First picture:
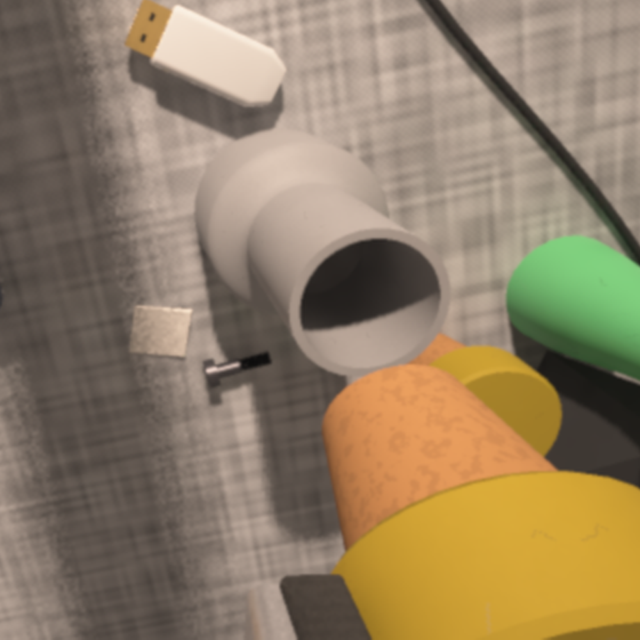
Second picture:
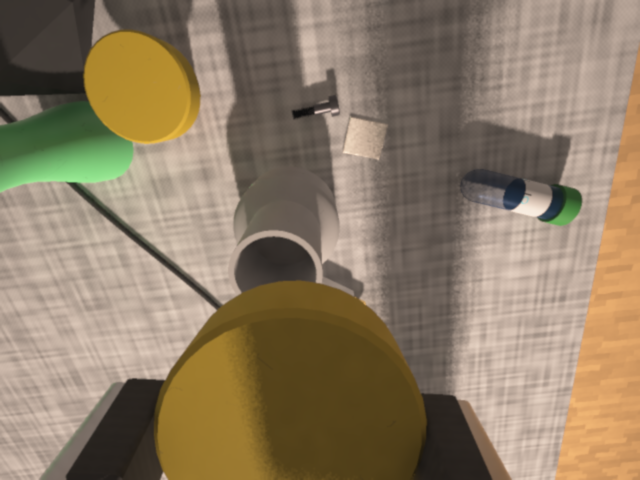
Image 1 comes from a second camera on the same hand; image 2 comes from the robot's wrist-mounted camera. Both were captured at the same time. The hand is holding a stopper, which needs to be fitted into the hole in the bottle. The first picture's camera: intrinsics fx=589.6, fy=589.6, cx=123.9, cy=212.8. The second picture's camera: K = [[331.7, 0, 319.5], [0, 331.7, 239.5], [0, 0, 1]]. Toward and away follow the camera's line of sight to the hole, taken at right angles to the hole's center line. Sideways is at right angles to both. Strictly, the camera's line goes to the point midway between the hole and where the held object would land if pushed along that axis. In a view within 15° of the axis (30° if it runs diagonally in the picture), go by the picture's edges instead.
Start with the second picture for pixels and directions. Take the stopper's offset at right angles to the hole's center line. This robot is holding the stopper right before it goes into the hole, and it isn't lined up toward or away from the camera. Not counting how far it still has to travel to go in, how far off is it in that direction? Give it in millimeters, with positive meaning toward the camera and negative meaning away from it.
+4 mm
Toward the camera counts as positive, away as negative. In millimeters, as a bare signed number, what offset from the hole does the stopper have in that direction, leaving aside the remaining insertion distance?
4
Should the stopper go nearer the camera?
No
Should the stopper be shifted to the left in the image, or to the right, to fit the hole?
It should be shifted to the left.
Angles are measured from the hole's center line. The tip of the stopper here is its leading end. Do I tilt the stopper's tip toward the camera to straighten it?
Yes.
